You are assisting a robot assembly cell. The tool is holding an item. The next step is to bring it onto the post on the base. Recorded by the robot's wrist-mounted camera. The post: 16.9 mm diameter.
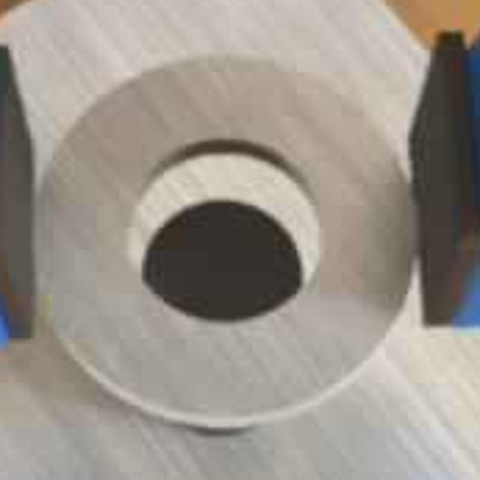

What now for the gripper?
It's lined up and straight, so guide it straight on.
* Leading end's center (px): [224, 243]
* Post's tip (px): [222, 274]
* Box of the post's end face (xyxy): [141, 198, 303, 353]
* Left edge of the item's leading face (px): [36, 237]
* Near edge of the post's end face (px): [219, 353]
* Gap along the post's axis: 8 mm
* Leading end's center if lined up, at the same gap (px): [223, 247]
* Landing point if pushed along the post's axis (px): [223, 270]
